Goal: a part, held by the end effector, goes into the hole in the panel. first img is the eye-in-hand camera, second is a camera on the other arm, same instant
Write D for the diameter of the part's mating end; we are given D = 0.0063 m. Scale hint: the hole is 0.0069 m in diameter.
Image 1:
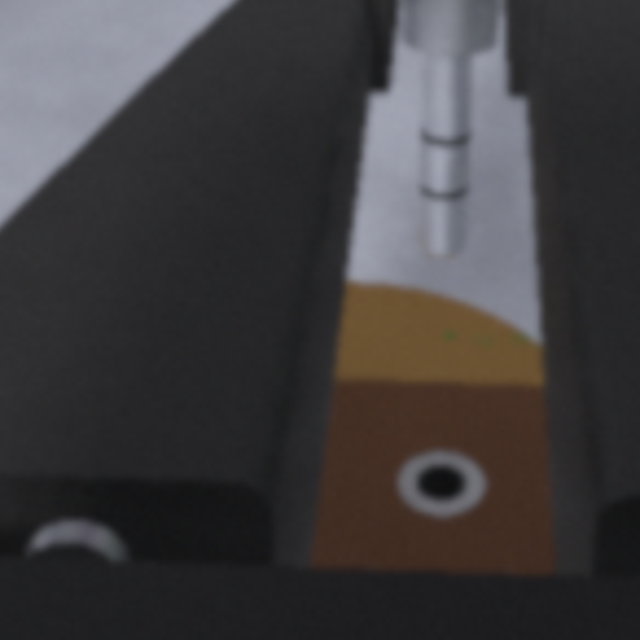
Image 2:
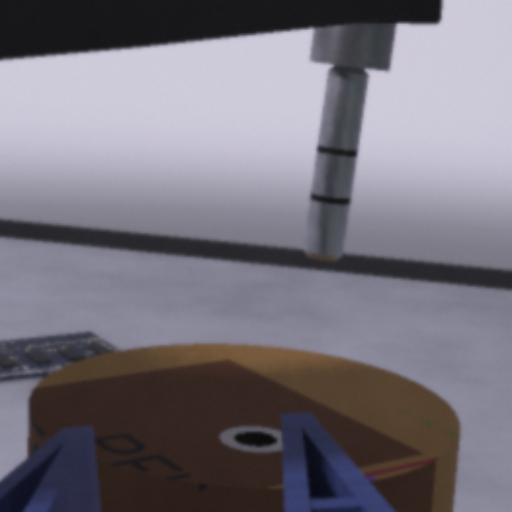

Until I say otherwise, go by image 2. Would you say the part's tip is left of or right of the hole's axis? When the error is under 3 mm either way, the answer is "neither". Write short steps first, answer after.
Tip at (322, 257), hole at (255, 439)
Gap along the axis ≈ 27.8 mm
Pushed straight in, it lands at (311, 425)
Its miss has a component of 54.5 px right
Scale that way ≈ 6.3 px/mm
Offset = 54.5 / 6.3 = 8.7 mm
Answer: right
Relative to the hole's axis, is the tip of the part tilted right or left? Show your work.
Tip at (322, 257)
30 mm back along its center line: (349, 66)
If it were straight, that would be at (334, 65)
The difference has a component of 14.8 px right
At about 6.56 px/mm, that's 14.8 / 6.56 = 2.3 mm
Its tail end leans asin(2.3 / 30) = 4° that way, so its tip points left
Answer: left
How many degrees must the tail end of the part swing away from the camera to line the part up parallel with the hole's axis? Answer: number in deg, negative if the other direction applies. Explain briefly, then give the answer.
If it were straight, the part would be seen about 78° from end-on
It's seen about 81° from end-on
Its tail end leans 81 - 78 = 3° farther from the camera, so its tip points closer to the camera
Answer: -3
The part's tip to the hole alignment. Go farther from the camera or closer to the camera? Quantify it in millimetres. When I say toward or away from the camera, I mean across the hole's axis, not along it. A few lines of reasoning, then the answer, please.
Image 2: tip at (322, 257), hole at (255, 439)
Image 1: tip at (441, 250), hole at (441, 482)
Let g be the gap along the axis, d the offset away from image 2's camera, and s the offset to the right in image 2
s ≈ 8.7 mm
In image 2 it looks 28.8 mm out along the axis: 0.94 g + 0.35 d - 0.01 s = 28.8
In image 1 it looks -1.1 mm across the axis (right is positive): -0.79 d + 0.61 s = -1.1
Solving: g = 27.7 mm, d = 8.1 mm
Answer: closer, 8.1 mm
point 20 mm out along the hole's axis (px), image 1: (446, 356)
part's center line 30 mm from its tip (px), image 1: (449, 38)
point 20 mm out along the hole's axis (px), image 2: (262, 315)
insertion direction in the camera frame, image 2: [-0.04, 0.98, 0.21]
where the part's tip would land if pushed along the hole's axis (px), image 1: (435, 421)
